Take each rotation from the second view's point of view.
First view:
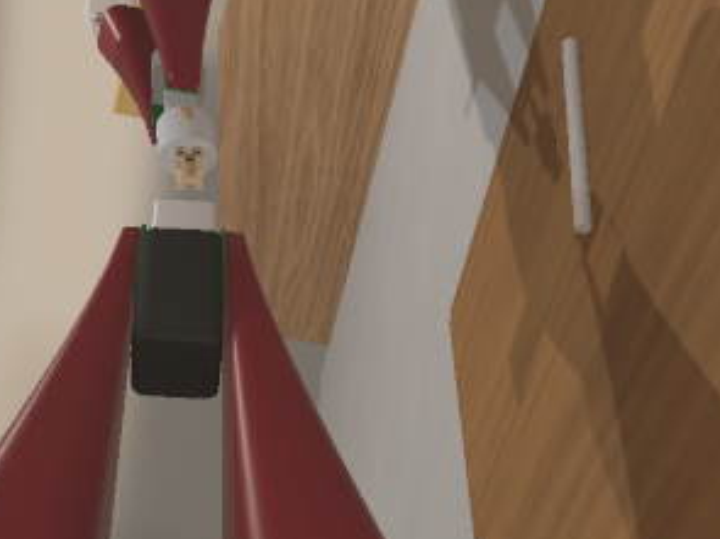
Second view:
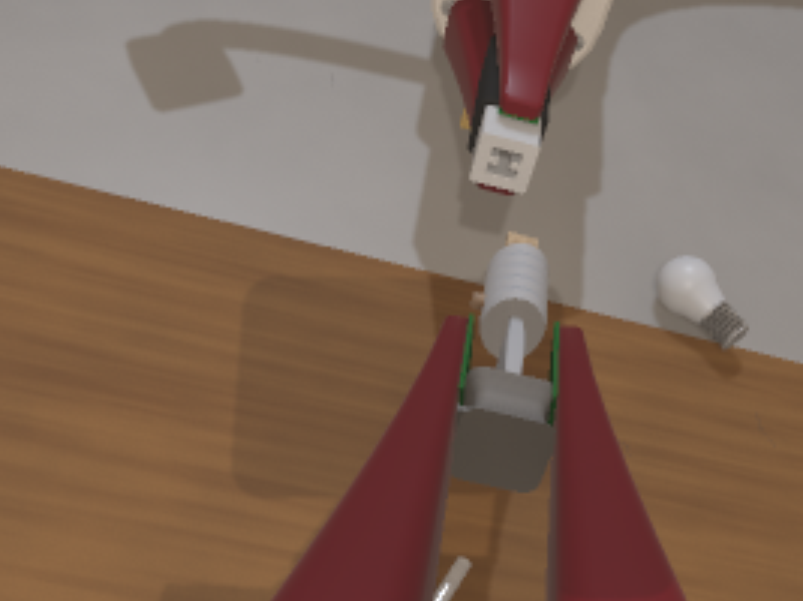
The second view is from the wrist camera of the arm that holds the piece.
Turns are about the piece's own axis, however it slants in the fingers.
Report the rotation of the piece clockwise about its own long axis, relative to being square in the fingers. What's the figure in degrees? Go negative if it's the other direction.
11
